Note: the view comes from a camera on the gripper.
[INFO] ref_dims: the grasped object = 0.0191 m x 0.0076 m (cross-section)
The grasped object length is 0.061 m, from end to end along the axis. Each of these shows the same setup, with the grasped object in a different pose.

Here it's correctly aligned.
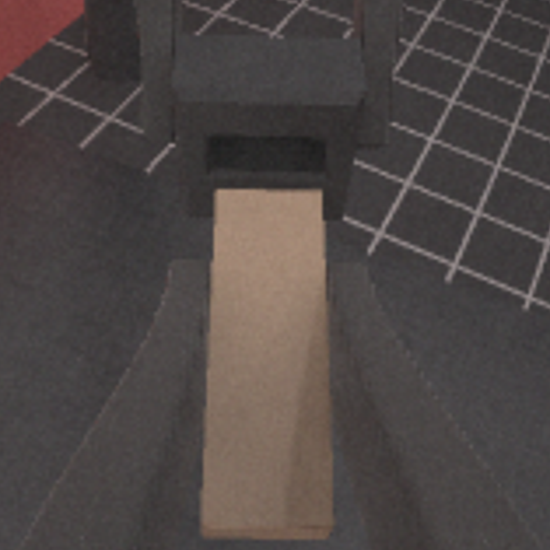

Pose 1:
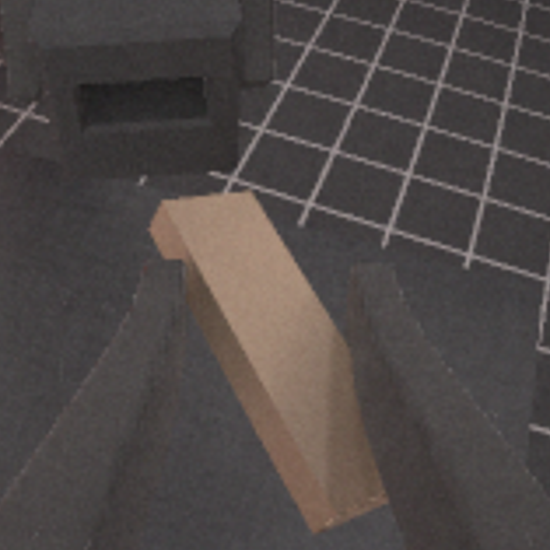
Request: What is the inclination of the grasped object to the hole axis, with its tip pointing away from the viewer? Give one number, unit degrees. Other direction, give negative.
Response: -1

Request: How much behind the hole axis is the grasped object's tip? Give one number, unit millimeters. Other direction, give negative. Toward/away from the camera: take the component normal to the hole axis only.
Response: 15.2

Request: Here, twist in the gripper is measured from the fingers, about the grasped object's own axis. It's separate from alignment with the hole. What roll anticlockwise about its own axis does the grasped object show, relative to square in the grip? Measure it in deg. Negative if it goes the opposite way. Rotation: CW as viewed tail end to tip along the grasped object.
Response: -24

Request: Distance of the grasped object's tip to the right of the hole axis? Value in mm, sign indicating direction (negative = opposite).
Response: 8.8
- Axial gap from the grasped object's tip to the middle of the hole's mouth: 12.1 mm

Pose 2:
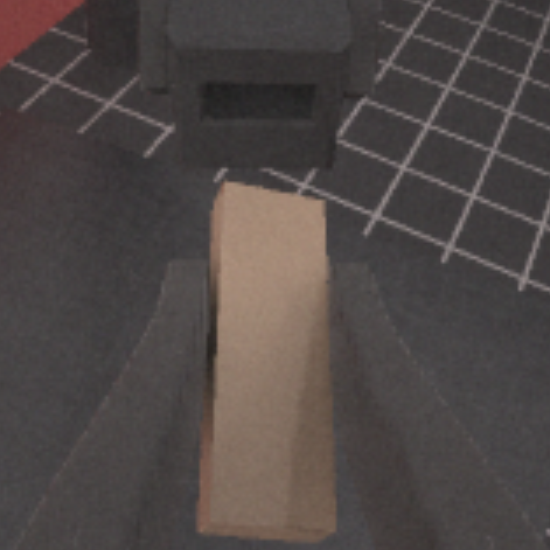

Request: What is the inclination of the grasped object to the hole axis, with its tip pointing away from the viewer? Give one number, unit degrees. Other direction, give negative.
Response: 0

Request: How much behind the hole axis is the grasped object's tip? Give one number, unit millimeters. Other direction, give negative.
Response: 1.7

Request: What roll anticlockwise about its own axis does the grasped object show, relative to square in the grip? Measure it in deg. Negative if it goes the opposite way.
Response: -15

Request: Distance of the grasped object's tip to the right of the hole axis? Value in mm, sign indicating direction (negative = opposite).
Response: 1.8
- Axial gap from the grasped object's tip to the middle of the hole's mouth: 23.0 mm

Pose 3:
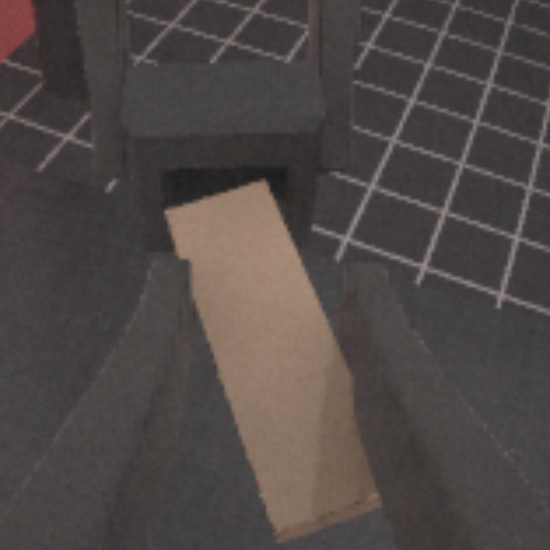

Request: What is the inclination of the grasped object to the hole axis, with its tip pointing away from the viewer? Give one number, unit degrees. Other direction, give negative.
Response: 1

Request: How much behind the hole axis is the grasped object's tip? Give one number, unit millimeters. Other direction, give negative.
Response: 1.7

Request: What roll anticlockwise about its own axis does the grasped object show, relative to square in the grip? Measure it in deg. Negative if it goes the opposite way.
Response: 7

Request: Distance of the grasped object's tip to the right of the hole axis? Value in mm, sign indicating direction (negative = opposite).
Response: -2.0
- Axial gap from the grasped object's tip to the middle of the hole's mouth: 2.6 mm

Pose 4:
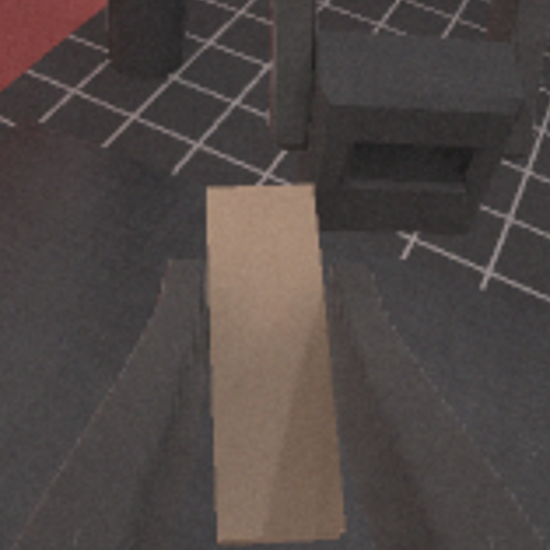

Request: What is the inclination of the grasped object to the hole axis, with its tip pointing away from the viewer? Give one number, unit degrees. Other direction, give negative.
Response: -7

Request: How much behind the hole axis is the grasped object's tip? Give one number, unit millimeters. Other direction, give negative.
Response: 3.8

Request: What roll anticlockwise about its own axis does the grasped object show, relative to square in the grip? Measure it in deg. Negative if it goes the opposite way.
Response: 0

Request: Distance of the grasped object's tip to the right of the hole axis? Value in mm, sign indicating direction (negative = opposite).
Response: -27.7
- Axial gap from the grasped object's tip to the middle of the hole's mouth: 1.2 mm

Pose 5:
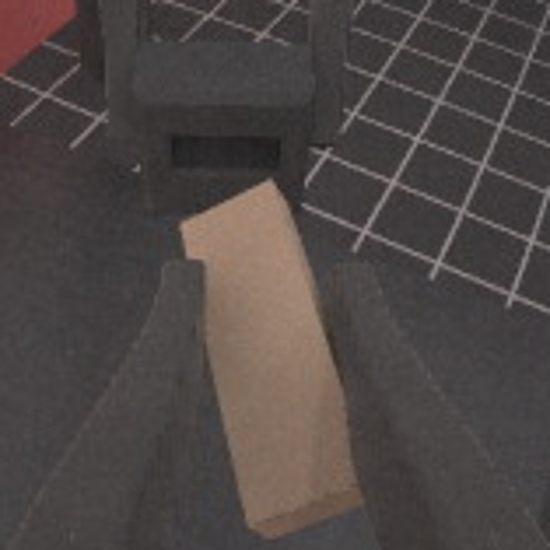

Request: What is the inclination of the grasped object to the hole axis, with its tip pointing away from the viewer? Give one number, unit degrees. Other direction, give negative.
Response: 9

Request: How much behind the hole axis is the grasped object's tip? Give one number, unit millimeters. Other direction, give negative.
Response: -3.8

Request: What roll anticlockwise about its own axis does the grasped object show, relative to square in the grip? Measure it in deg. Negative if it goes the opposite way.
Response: 27

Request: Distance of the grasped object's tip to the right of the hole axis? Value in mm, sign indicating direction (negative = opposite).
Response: 2.0
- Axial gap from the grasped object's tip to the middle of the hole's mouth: 16.6 mm

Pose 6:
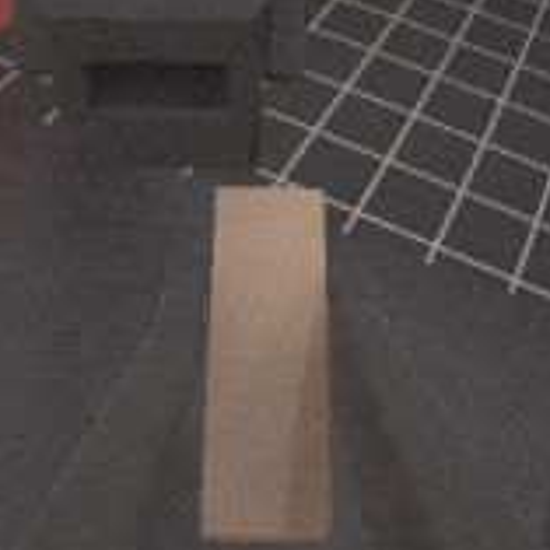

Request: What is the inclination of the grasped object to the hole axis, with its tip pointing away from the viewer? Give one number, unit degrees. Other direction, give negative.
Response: -3

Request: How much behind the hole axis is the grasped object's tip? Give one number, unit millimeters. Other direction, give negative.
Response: 24.8

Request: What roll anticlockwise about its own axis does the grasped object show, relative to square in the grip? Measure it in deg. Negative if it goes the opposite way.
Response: 0

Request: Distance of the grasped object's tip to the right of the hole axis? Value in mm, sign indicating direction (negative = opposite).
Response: 20.1
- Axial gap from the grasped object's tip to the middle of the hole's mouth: 2.0 mm

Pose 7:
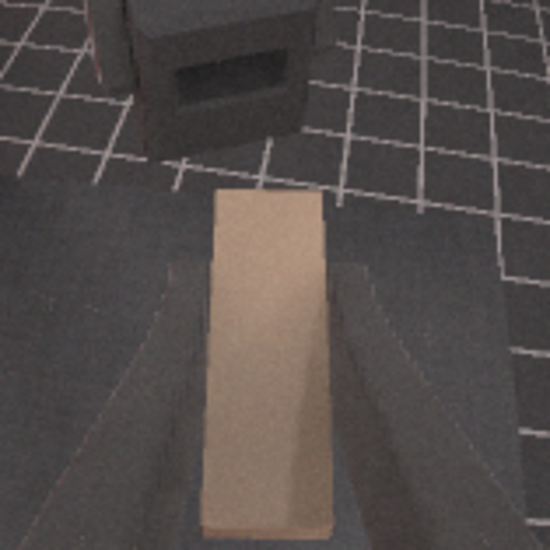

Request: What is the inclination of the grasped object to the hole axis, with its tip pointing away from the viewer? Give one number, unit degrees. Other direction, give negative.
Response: 6

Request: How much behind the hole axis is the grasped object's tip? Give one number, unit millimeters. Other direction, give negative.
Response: 7.6

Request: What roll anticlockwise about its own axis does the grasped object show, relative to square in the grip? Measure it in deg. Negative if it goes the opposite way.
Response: 0

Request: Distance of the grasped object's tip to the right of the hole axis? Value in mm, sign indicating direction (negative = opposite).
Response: -2.8
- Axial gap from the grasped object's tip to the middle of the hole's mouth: 23.9 mm
